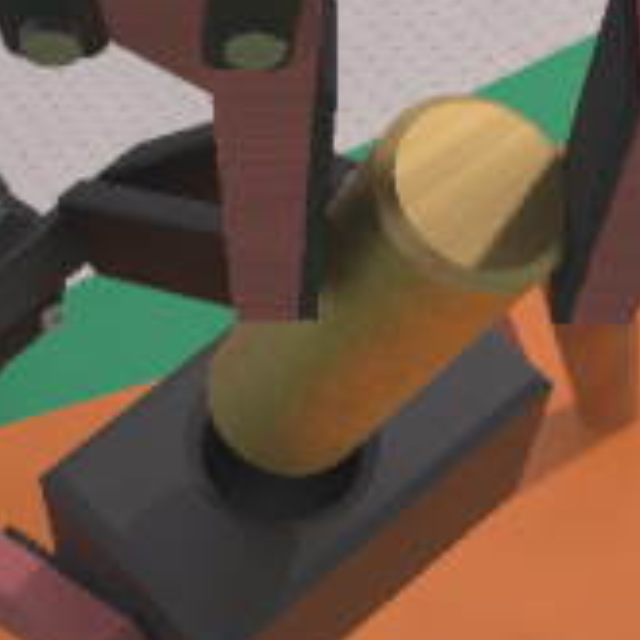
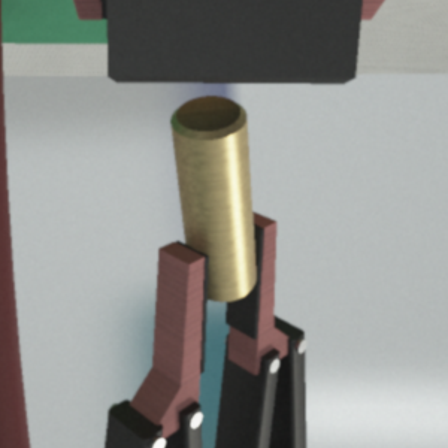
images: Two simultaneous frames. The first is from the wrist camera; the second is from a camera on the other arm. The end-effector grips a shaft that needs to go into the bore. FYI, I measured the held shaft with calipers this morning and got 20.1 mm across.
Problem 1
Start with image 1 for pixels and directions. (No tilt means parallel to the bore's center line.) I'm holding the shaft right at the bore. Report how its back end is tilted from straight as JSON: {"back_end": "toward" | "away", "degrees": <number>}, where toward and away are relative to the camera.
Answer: {"back_end": "toward", "degrees": 5}

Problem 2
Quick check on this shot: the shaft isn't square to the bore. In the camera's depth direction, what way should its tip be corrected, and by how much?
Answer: Toward the camera, 5°

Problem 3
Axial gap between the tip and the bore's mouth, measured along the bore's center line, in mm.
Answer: 12.4 mm

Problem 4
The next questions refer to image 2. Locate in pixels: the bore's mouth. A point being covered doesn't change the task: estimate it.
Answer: (210, 67)

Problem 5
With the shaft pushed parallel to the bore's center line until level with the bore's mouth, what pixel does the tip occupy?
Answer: (209, 66)

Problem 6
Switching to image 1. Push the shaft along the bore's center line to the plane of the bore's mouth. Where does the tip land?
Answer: (281, 442)

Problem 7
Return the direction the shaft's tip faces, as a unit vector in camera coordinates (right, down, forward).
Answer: [-0.26, 0.28, 0.92]

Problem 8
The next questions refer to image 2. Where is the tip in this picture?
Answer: (208, 113)

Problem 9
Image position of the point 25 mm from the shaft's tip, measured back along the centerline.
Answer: (214, 187)

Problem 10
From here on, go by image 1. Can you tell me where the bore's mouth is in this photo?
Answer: (282, 441)

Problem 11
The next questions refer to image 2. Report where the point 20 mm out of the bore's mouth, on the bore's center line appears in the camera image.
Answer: (207, 140)

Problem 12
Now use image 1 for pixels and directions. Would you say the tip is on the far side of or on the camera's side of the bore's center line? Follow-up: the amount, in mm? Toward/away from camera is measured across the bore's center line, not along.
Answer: 0.2 mm to the camera's side

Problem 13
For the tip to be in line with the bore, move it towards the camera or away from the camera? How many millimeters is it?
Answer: 0.2 mm away

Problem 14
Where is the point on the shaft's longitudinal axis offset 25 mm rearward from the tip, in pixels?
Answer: (352, 325)

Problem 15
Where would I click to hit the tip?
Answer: (284, 399)

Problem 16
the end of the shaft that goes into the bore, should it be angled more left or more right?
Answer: right

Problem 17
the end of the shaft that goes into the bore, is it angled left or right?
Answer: left

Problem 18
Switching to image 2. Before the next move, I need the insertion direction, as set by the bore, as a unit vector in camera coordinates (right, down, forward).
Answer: [0.01, -0.96, -0.28]

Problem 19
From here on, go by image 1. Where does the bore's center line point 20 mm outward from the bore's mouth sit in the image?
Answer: (286, 370)

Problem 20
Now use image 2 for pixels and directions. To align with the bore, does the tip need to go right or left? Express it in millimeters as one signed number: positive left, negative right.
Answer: -0.2
